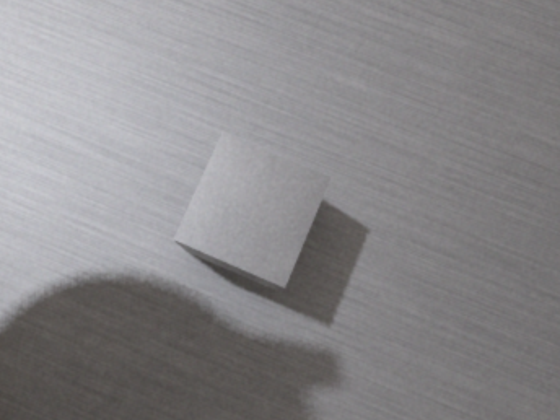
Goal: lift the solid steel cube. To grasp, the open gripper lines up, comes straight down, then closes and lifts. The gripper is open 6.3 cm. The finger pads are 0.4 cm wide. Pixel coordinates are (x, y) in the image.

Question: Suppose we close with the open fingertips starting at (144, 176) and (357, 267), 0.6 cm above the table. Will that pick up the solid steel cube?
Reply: Yes.
